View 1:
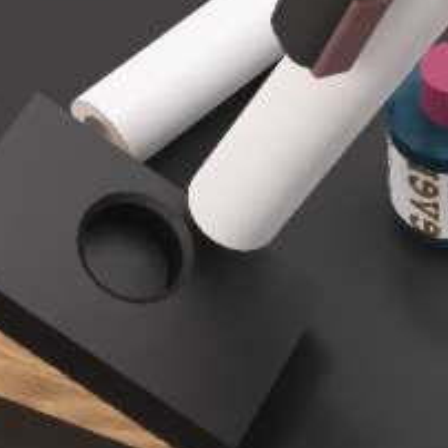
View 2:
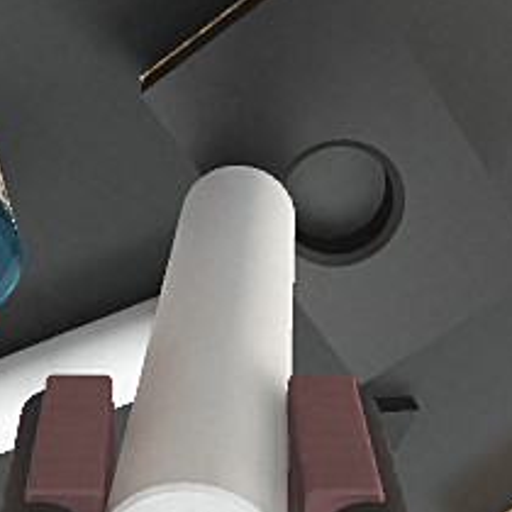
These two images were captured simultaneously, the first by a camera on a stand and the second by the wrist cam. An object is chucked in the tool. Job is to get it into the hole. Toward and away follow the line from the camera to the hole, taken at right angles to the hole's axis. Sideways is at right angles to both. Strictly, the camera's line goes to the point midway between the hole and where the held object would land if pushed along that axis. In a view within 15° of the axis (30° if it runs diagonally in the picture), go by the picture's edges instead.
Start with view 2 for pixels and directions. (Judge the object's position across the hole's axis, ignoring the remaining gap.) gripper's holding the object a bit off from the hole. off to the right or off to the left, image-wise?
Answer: to the left
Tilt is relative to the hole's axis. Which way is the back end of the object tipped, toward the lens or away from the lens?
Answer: Away from the lens
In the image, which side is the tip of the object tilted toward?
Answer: Right
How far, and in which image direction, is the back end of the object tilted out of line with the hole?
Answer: 7° to the left
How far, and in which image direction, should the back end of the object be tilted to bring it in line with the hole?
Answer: 7° to the right
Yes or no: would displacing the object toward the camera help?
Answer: No
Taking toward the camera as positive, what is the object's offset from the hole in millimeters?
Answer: 6.7 mm
